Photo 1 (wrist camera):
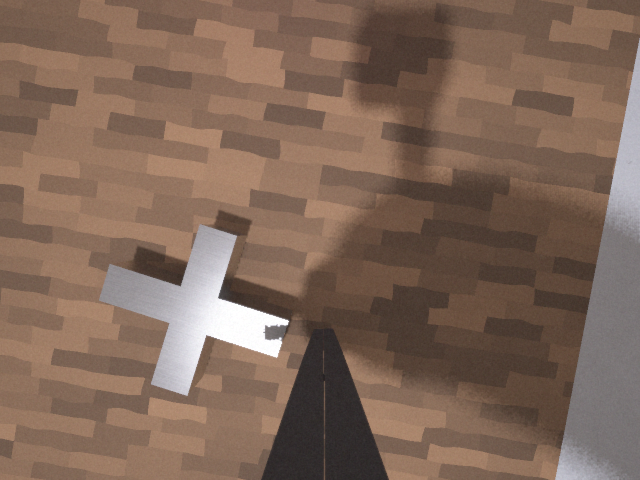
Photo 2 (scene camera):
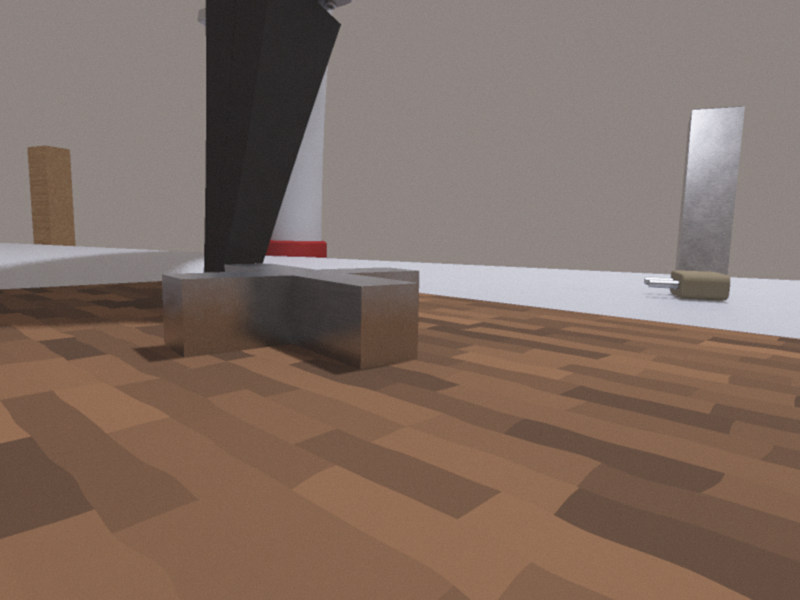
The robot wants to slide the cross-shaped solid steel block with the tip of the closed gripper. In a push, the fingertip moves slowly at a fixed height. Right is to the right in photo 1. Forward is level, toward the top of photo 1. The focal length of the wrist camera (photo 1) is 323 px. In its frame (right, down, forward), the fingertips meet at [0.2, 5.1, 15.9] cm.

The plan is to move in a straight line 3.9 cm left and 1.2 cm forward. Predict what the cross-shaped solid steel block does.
It slides along with almost no turn.

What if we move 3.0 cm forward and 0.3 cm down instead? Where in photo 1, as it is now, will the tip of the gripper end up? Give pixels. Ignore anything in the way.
[323, 281]

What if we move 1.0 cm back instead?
[323, 363]

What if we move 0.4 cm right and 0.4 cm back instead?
[332, 350]
